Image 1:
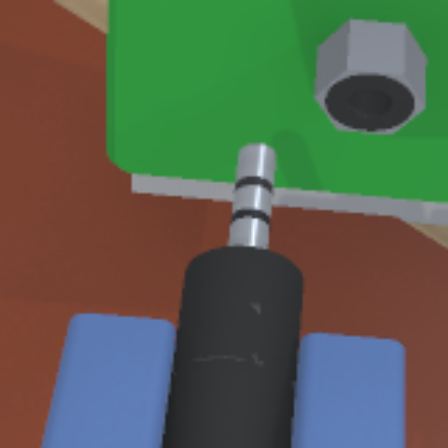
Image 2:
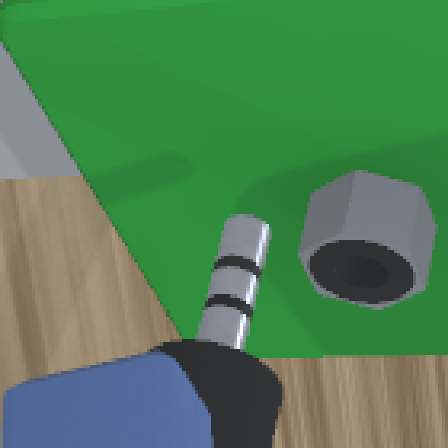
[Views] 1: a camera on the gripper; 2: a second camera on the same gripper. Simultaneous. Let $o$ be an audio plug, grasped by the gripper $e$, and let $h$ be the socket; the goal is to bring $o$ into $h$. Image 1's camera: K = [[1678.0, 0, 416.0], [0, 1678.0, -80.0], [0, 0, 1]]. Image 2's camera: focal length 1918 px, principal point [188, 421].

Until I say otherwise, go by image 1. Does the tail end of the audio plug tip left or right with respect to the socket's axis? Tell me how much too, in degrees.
0°
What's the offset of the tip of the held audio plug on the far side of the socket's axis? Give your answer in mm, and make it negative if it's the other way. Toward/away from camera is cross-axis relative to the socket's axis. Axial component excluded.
+5.2
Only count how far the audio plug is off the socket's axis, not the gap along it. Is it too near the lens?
No
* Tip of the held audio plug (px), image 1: [258, 150]
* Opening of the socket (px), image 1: [369, 102]
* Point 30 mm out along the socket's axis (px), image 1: [355, 397]
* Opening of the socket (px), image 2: [361, 272]
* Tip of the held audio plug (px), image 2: [249, 223]
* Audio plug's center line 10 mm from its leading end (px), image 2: [222, 334]
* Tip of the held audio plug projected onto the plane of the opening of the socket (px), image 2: [255, 197]
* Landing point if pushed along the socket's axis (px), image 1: [260, 129]
